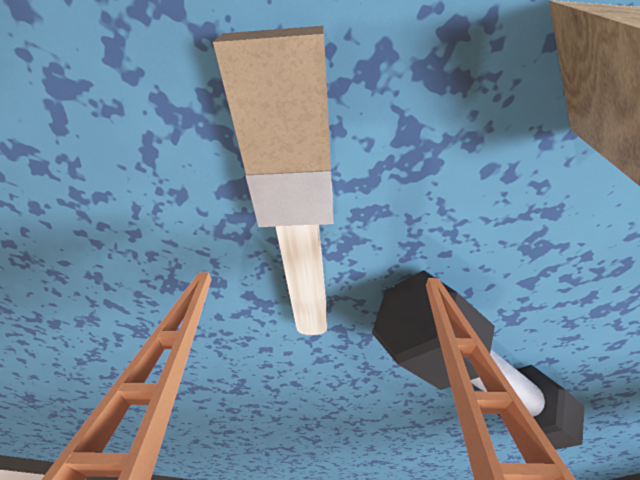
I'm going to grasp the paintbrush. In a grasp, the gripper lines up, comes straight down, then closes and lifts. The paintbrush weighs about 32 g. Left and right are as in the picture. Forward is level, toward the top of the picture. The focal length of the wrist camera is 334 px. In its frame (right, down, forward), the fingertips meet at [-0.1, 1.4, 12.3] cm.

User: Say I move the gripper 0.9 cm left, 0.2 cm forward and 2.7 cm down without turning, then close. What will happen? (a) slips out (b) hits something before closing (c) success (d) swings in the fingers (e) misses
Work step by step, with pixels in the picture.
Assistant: Open fingertips: [203, 223] and [392, 228]
Their height above the table: 1.6 cm
Way in: clear.
Between the pads: nothing. They close 0.3 cm short of it.
Answer: e

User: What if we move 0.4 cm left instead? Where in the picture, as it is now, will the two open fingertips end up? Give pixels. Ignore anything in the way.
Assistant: [198, 276] and [415, 281]

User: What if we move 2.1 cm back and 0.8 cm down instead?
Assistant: [225, 295] and [412, 299]
